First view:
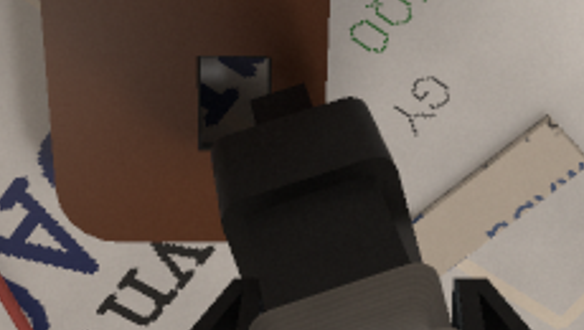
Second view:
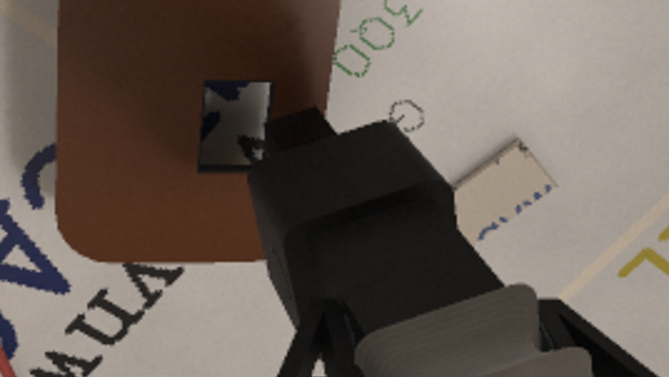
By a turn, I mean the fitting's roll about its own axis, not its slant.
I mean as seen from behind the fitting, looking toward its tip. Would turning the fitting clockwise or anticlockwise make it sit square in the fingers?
Clockwise
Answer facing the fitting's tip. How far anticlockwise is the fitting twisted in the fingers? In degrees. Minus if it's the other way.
-14
